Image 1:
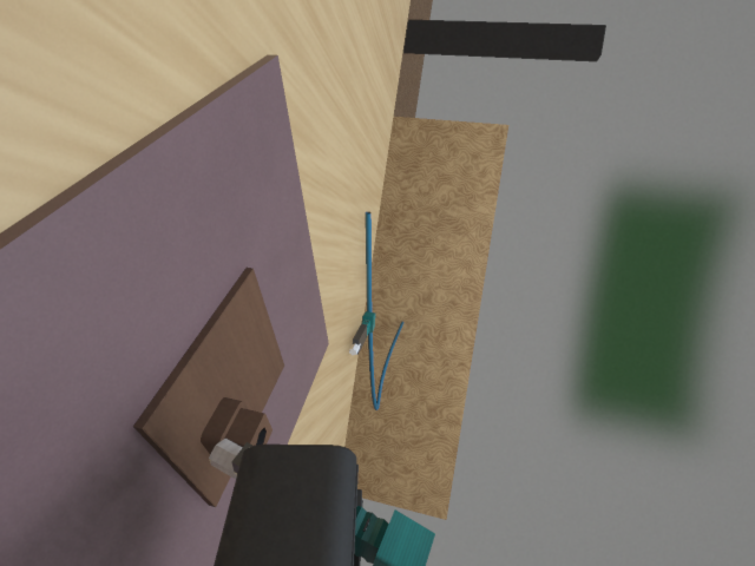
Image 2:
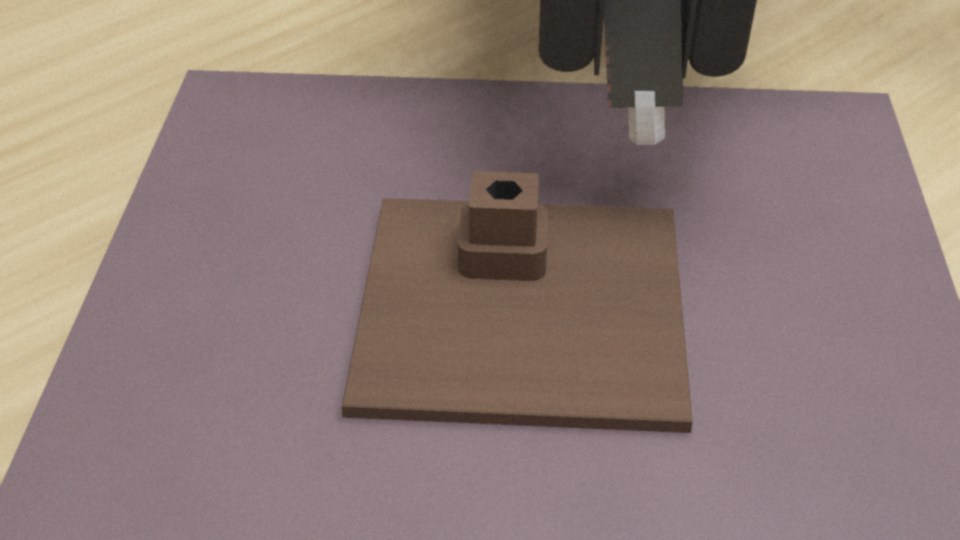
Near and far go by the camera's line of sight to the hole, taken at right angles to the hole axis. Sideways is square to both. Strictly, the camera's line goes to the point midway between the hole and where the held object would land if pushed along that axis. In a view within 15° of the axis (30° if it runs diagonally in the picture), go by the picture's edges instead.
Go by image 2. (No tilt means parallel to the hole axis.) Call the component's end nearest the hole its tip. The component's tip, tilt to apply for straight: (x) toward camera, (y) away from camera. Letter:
y
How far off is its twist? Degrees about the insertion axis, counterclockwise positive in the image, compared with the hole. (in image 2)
-6
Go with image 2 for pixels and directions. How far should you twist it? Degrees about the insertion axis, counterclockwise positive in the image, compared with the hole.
+6
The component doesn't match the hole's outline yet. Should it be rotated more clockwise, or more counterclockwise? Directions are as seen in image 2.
It should be rotated more counterclockwise.
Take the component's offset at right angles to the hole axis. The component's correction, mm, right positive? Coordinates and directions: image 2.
-25 mm
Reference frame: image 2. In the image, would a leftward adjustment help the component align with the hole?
Yes
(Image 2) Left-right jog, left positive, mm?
25 mm
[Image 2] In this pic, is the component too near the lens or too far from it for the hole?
Too far
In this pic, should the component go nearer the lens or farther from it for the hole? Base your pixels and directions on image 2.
Nearer
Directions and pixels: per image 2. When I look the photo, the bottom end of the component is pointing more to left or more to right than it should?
right
